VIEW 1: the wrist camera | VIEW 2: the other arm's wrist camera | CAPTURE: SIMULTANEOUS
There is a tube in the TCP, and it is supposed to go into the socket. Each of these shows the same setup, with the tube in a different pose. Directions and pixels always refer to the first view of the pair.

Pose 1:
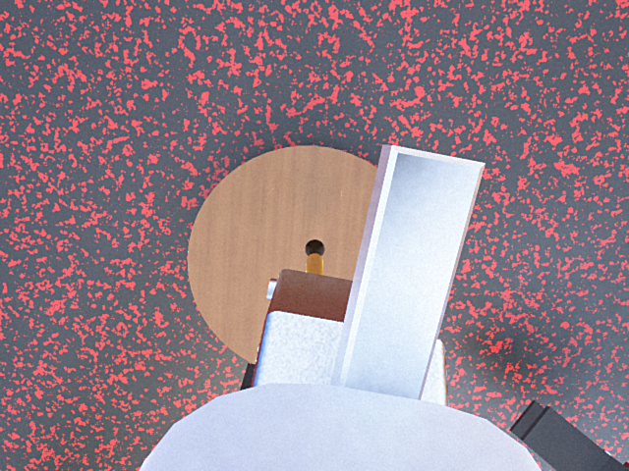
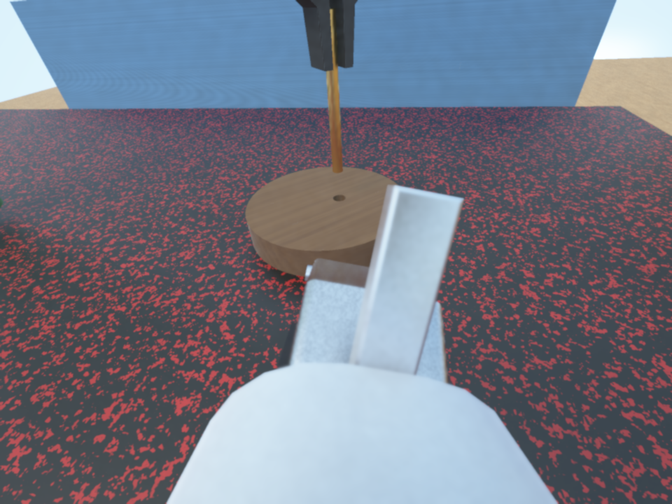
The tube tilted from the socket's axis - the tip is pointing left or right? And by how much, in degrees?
0 degrees
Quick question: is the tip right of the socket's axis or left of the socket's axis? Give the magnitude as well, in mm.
0.0 mm
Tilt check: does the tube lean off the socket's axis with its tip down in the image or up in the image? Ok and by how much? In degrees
0 degrees
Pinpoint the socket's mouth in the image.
(314, 249)

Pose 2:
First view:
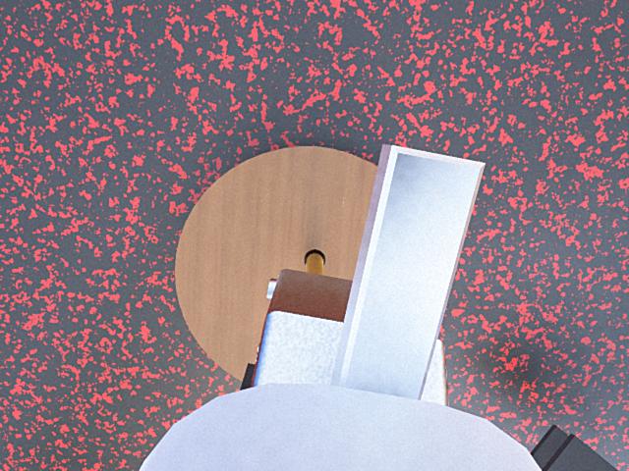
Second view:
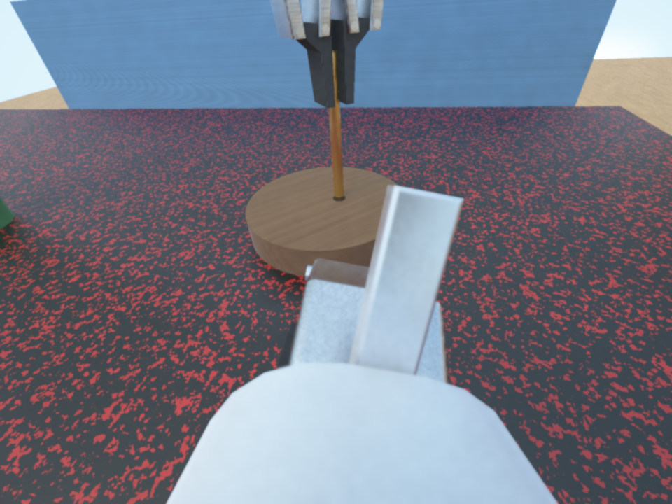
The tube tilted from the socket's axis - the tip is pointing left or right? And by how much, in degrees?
0 degrees
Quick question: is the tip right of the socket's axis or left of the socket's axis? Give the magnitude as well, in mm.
0.0 mm
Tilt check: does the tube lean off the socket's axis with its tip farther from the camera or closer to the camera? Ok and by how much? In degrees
0 degrees
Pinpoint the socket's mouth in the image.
(314, 259)

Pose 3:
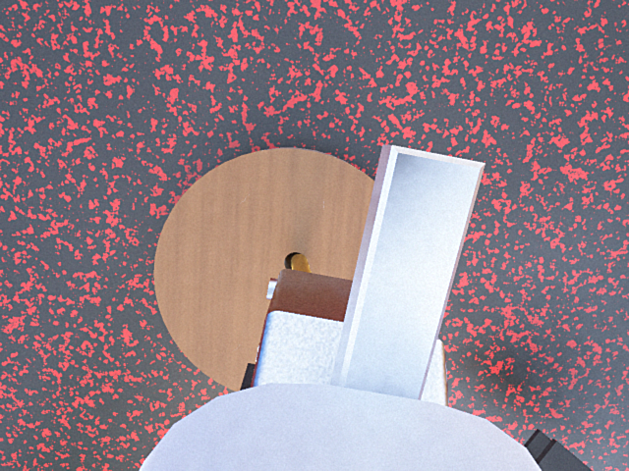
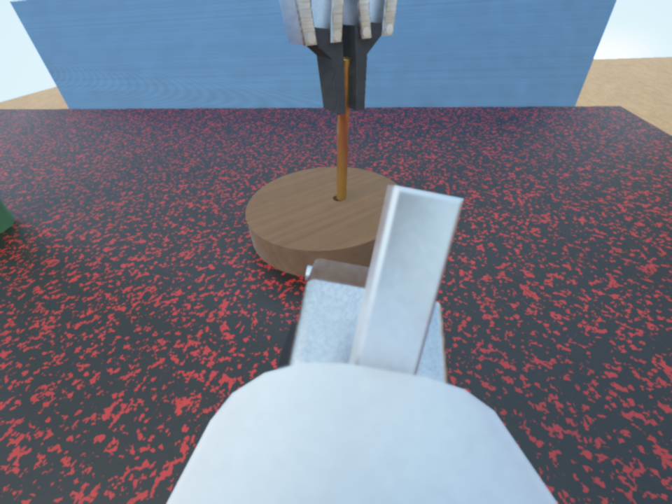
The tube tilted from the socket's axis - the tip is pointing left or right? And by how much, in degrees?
left, 6 degrees
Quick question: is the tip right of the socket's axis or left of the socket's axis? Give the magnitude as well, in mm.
right, 1.8 mm
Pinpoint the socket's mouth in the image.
(295, 262)

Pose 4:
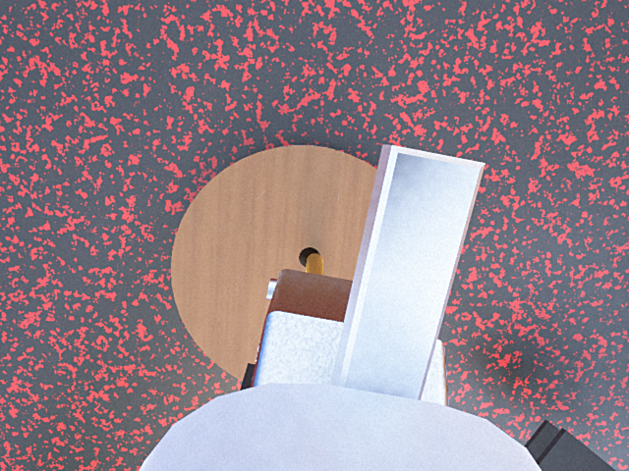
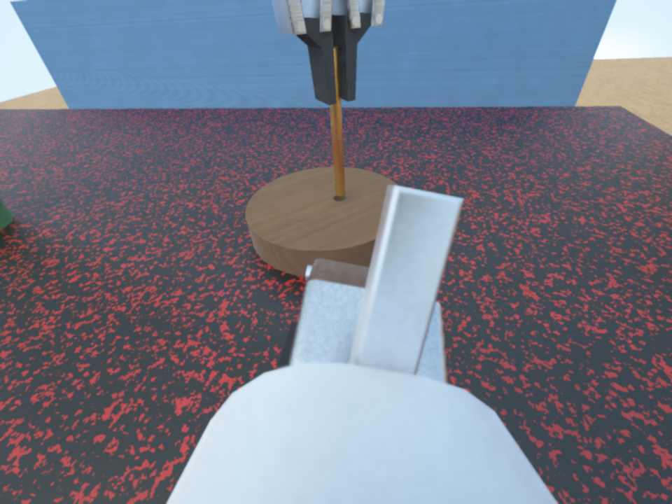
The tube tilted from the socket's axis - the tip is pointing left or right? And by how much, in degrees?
0 degrees
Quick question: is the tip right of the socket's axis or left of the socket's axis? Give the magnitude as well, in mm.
right, 2.5 mm
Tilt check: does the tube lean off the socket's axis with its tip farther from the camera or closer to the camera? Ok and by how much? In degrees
0 degrees
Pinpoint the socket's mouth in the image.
(309, 257)

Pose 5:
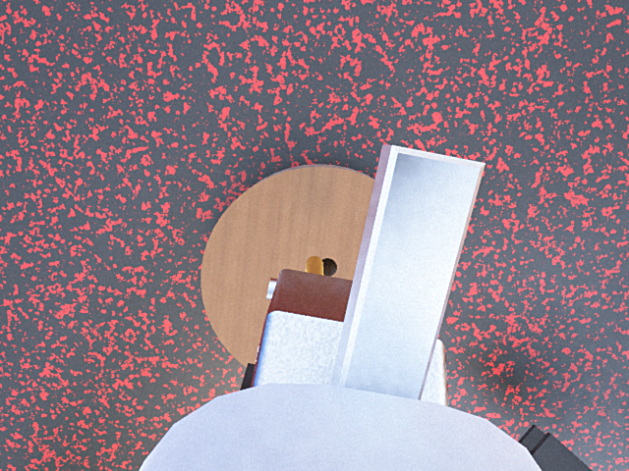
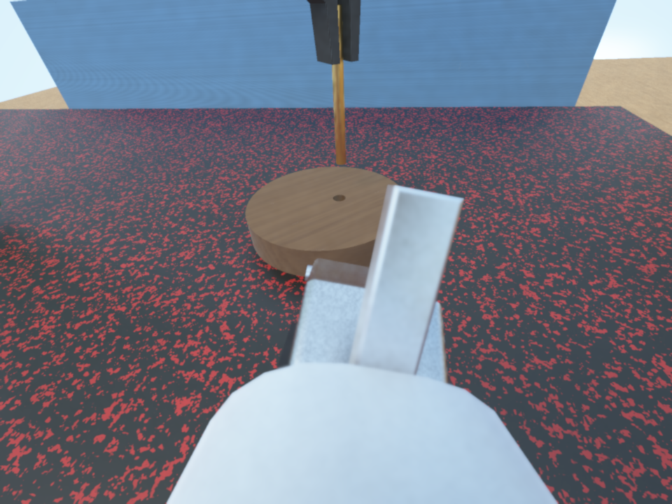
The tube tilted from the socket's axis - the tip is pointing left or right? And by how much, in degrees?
0 degrees
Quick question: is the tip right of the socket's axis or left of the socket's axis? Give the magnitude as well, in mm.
left, 6.3 mm
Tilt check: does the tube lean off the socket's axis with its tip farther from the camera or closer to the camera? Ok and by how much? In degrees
farther, 1 degree
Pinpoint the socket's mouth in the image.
(327, 267)

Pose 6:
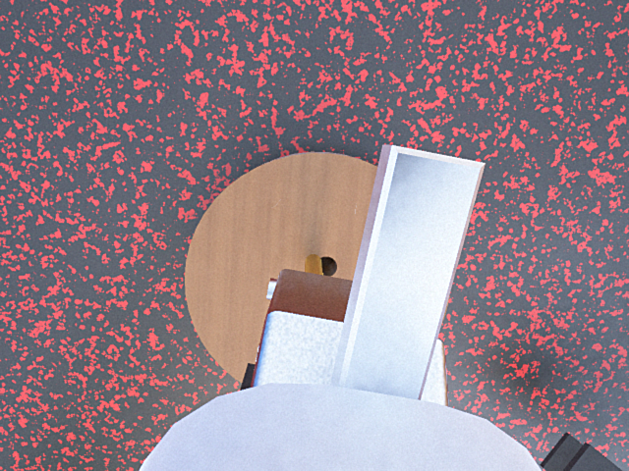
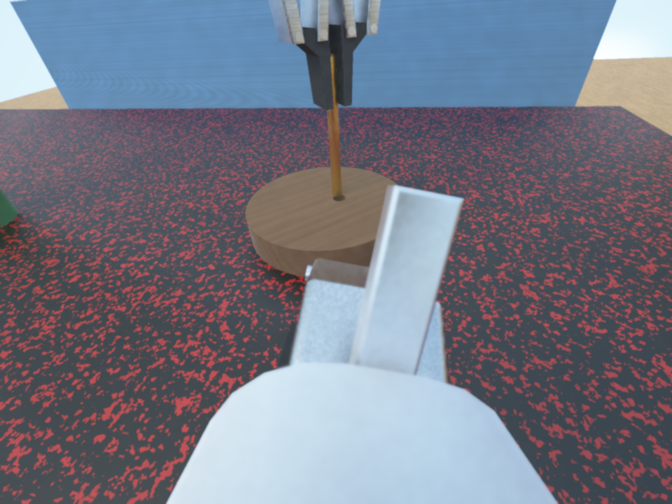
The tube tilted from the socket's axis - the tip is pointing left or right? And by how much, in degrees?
0 degrees
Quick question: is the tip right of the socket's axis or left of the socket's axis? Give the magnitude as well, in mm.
left, 6.0 mm
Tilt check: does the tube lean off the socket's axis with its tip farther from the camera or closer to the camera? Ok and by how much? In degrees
0 degrees
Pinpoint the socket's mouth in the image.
(326, 266)
